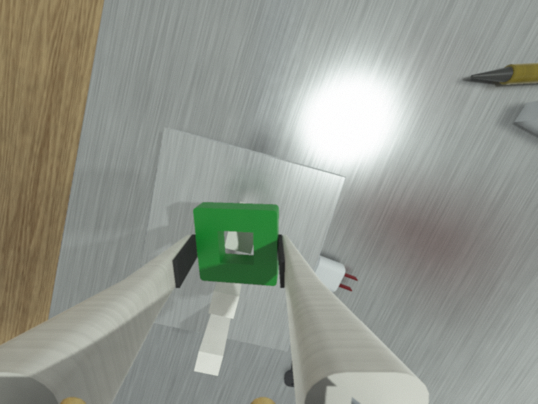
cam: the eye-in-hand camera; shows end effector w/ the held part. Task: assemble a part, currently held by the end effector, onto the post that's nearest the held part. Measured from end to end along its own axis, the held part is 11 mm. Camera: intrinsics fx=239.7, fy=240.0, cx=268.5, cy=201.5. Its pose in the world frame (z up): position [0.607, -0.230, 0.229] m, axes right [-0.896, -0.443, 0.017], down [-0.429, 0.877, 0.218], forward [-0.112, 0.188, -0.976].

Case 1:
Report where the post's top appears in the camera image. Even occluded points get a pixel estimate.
(240, 238)
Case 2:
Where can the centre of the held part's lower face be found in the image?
(240, 239)
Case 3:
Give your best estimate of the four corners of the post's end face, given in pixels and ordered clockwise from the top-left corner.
(230, 222), (257, 229), (250, 254), (224, 247)
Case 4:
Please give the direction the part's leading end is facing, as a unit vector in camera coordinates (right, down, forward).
[0.13, -0.29, 0.95]
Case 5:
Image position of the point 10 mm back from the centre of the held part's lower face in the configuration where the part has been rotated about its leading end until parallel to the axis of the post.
(238, 246)
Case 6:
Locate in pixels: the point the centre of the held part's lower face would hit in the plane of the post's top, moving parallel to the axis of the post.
(241, 235)
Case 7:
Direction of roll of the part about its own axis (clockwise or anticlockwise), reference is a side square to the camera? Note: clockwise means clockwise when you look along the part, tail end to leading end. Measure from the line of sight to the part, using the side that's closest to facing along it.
anticlockwise
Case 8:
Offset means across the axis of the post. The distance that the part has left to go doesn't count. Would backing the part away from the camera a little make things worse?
No
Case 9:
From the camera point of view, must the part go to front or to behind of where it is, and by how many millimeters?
To behind, 2.5 mm
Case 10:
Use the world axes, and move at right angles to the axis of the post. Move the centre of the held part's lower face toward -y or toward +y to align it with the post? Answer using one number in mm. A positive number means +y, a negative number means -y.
+2.4
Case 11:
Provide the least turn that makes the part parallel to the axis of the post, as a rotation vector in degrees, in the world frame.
[8, -5, 0]
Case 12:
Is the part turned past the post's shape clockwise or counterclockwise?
counterclockwise
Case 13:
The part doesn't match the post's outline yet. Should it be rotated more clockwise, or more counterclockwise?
It should be rotated more clockwise.
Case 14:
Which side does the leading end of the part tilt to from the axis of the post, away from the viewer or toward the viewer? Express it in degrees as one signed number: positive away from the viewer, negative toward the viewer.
-7
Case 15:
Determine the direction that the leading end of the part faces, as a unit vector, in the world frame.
[-0.09, -0.13, -0.99]
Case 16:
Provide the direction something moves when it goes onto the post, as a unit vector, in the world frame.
[0.00, 0.00, -1.00]
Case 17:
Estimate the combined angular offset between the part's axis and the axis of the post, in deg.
9°
